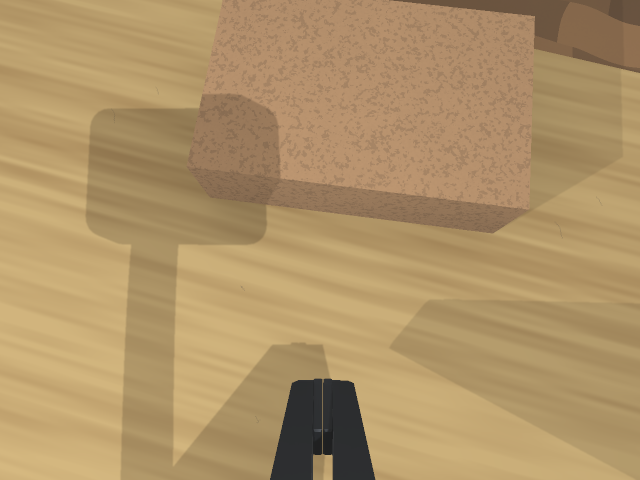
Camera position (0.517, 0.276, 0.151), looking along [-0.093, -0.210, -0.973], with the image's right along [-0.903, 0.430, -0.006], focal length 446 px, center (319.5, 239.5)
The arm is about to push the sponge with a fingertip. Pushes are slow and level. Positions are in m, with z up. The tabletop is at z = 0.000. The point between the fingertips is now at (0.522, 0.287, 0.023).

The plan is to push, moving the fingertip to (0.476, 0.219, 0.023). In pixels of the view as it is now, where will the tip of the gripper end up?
(362, 120)

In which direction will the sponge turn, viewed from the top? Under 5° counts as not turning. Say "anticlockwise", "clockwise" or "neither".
neither

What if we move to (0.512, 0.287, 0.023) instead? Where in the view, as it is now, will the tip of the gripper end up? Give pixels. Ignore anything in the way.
(356, 373)
